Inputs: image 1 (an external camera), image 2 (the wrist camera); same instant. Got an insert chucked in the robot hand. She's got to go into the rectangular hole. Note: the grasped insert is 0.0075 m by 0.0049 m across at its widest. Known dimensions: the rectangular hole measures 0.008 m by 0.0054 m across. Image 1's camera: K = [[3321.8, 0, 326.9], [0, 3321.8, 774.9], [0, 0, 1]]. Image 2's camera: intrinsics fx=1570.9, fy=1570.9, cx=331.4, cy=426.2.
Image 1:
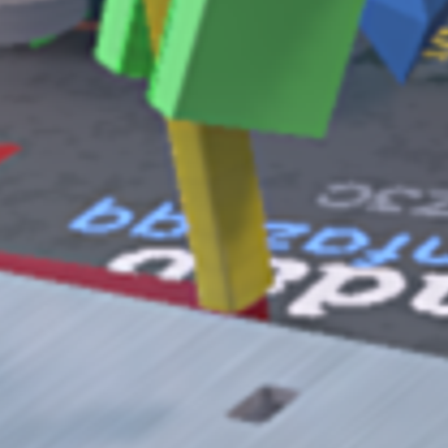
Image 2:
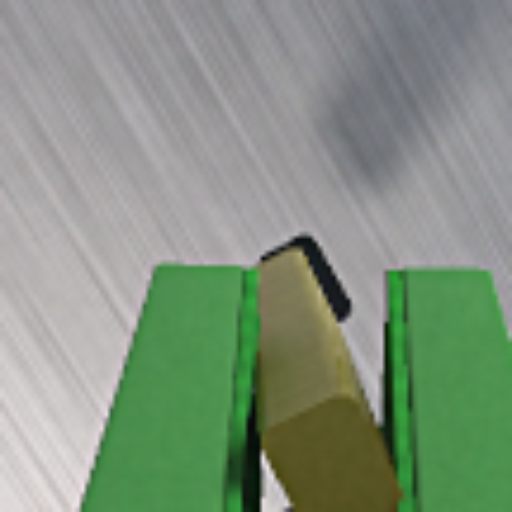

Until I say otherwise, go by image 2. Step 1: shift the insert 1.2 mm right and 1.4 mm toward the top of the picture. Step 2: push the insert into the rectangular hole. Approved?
Not yet. That move goes the wrong way. Swing the insert's rear end 2° left, pivoting on its tip. Roll it 3° counterclockwise, as seen from its rear end. Move the insert 1.2 mm right and 1.4 mm toward the bottom of the picture. Then push it straight in.
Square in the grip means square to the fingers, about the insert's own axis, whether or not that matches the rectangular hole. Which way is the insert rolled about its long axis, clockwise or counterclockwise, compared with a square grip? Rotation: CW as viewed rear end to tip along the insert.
Counterclockwise
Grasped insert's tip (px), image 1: (238, 295)
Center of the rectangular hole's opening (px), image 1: (263, 404)
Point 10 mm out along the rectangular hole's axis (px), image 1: (250, 319)
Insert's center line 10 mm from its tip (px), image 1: (222, 205)
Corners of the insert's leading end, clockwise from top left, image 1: (197, 306), (242, 277), (279, 283), (234, 313)
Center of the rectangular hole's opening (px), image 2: (305, 287)
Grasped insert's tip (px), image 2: (291, 304)
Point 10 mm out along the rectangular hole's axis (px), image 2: (307, 313)
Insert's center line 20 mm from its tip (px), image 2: (307, 367)
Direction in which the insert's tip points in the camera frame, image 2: [-0.07, -0.27, 0.96]
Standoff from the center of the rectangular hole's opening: 13.7 mm
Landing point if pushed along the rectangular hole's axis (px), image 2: (289, 270)
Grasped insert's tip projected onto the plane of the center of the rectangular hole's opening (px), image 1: (256, 412)
